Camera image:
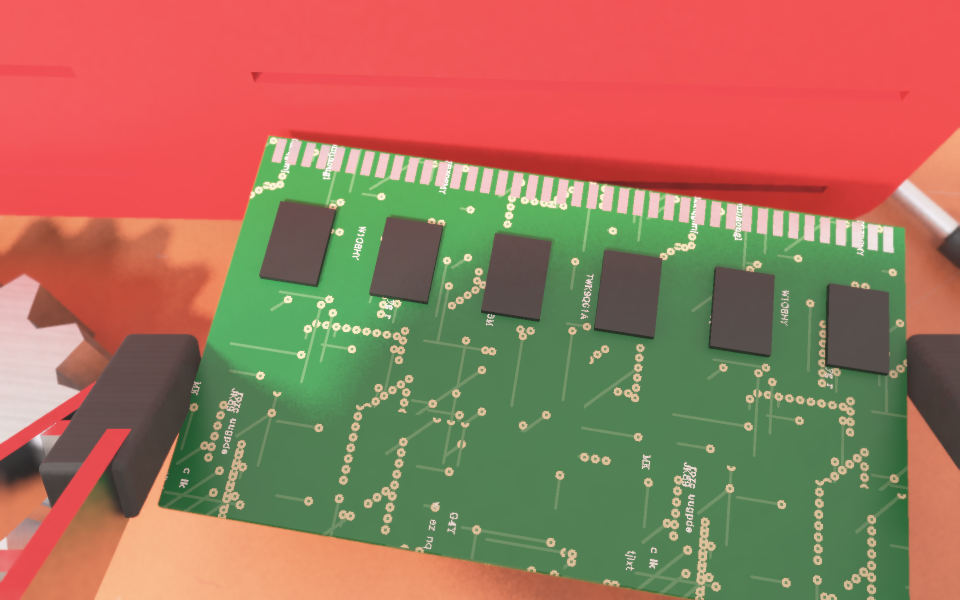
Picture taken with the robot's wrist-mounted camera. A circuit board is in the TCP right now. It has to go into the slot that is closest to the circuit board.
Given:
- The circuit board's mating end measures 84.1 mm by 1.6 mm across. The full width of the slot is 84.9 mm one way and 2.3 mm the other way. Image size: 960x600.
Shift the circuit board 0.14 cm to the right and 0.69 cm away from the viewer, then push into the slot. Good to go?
No. That move goes the wrong way. Tilt the circuit board's rear end 9.5° to the right, pivoting on its leading end. Roll it 3.1° clockwise, as seen from its rear end. Shift the circuit board 0.14 cm to the right and 0.69 cm toward the viewer. Then guide it straight in.

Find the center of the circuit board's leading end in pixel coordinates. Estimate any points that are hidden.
x=579, y=182

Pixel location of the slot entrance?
x=585, y=87

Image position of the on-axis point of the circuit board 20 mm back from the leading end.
x=559, y=322

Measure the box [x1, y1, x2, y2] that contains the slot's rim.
[261, 72, 900, 101]

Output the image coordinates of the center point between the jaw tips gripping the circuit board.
x=551, y=357

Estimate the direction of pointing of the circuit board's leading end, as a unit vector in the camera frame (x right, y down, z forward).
[0.16, -0.91, 0.37]

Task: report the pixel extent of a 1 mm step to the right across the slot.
7.8

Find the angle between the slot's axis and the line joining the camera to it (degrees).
55.5

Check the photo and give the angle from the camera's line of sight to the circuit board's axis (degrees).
60.4

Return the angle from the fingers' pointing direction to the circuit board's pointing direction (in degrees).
39.3

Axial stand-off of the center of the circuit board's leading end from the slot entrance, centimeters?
1.01 cm

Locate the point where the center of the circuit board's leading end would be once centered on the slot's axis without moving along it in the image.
x=589, y=155

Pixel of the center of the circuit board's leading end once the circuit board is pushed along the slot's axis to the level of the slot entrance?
x=576, y=117

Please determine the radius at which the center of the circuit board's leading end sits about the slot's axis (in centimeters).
0.70
